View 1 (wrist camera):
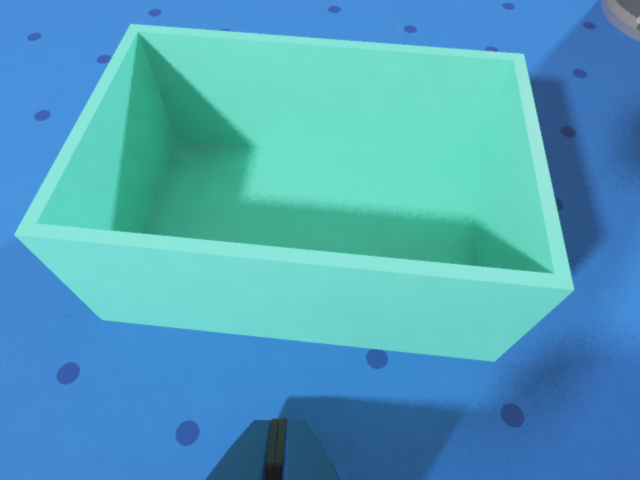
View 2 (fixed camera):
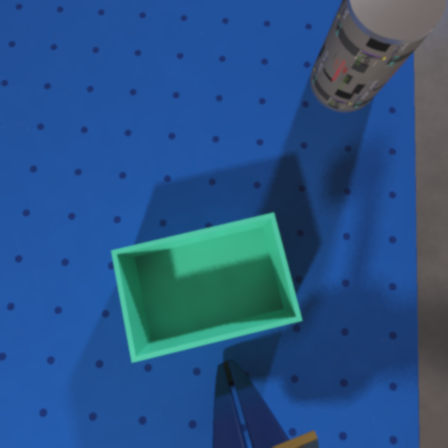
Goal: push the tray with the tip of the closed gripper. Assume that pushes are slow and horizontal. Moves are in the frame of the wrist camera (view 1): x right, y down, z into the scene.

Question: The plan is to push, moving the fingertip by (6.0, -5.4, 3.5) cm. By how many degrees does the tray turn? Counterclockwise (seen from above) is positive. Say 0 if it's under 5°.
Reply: 26
